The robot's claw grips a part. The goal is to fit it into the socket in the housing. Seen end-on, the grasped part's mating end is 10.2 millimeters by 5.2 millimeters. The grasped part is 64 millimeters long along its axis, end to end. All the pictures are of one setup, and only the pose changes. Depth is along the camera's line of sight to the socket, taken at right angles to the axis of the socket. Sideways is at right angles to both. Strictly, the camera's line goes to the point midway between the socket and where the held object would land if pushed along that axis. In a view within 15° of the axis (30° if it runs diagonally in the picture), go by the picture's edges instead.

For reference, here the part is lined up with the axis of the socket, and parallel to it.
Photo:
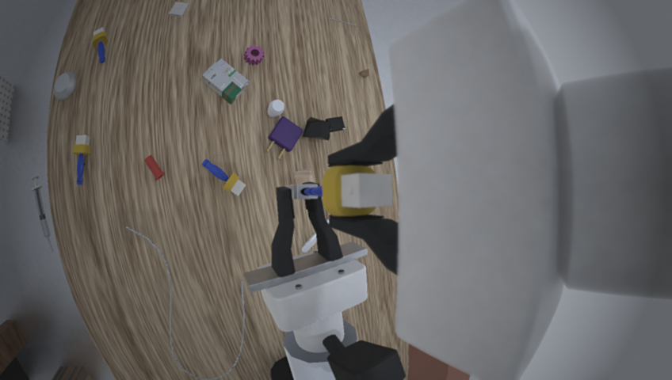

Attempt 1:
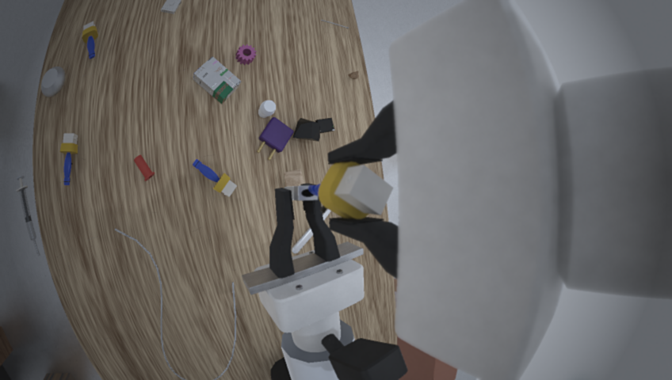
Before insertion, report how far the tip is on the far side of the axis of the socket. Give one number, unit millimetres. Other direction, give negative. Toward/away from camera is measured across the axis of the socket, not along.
1
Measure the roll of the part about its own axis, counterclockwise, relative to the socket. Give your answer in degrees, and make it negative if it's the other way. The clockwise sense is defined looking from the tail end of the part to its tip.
-32
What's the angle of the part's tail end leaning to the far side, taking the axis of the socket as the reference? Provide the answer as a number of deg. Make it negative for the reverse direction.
-8
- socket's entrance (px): [308, 193]
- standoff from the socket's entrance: 6 mm

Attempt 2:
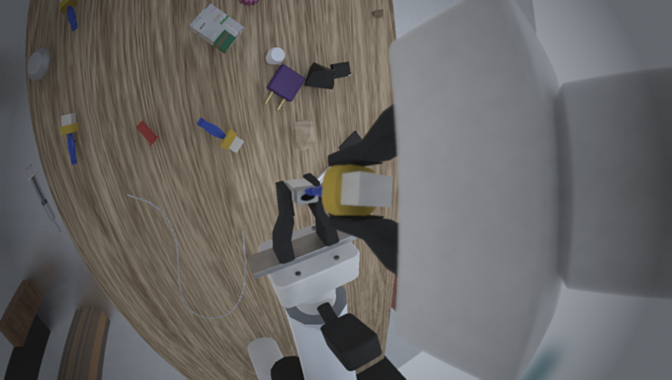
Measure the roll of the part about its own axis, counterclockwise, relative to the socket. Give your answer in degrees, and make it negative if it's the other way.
-13
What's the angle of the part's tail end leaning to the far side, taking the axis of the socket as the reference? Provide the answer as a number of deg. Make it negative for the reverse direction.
-13
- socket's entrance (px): [308, 196]
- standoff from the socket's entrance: 2 mm

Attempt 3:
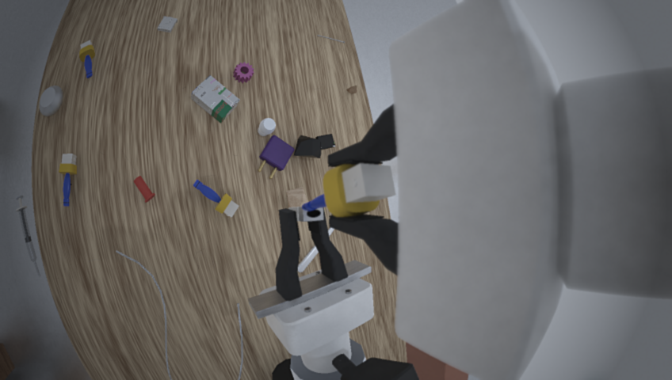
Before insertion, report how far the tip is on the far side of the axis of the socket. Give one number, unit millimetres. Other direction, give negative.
-5
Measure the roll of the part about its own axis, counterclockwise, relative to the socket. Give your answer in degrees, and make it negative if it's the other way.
0
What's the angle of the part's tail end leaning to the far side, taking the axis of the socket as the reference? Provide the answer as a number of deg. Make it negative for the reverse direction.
0
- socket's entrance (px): [313, 213]
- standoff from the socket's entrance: 1 mm

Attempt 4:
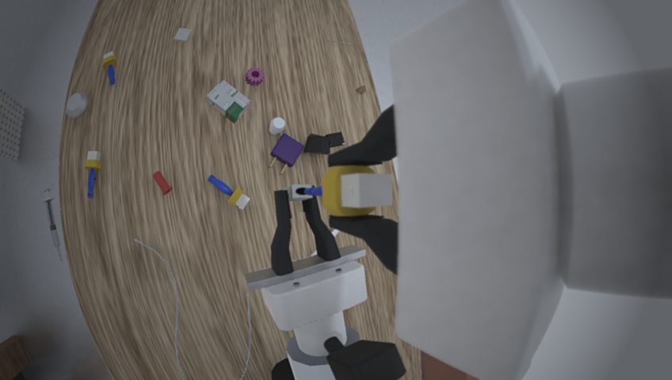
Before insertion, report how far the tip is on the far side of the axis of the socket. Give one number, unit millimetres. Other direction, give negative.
-1
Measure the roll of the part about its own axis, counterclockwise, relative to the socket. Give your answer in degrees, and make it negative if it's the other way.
1
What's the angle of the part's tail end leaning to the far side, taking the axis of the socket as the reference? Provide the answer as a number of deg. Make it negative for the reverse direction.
0
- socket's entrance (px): [302, 191]
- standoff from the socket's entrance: 15 mm

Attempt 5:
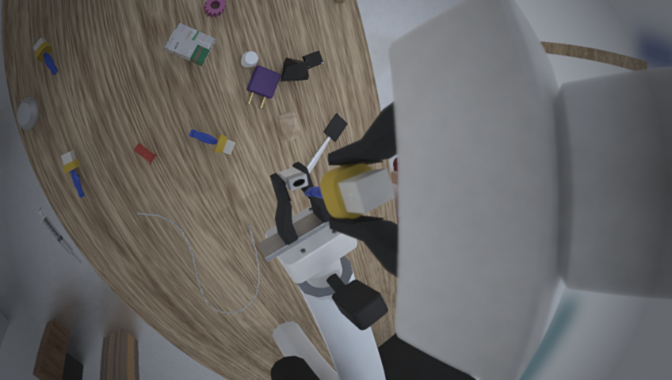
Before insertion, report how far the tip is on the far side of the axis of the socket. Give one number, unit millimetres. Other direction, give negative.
-7
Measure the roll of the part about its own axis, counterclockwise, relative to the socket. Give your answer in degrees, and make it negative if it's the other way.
1
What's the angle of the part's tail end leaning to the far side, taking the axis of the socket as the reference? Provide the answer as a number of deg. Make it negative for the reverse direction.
-14
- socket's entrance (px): [299, 182]
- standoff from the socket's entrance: 30 mm

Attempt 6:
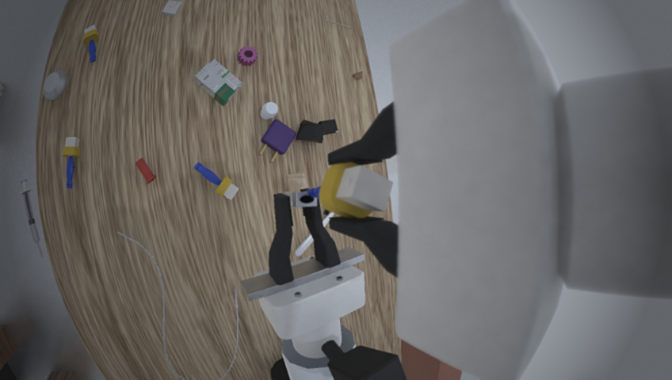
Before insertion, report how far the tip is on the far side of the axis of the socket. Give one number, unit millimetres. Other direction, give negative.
3
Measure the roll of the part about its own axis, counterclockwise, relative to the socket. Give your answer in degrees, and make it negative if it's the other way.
-22
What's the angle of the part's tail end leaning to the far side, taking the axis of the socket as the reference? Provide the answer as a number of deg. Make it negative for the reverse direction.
-6
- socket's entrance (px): [307, 199]
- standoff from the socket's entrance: 3 mm

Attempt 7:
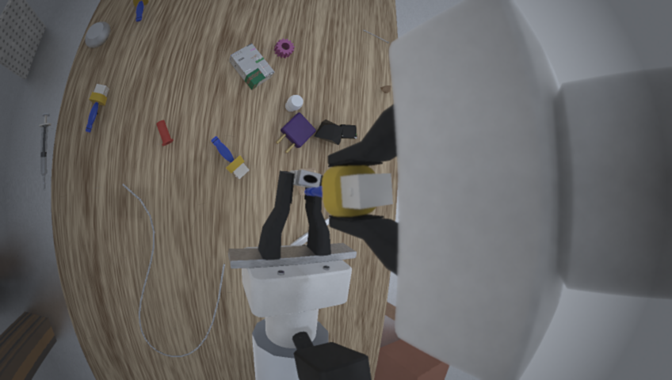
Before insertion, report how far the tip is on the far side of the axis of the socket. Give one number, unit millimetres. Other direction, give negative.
-1
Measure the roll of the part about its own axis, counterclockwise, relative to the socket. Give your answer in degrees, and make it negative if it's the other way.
15
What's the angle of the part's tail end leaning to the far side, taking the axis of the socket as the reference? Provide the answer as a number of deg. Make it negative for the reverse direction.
0
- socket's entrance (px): [310, 179]
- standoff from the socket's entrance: 4 mm
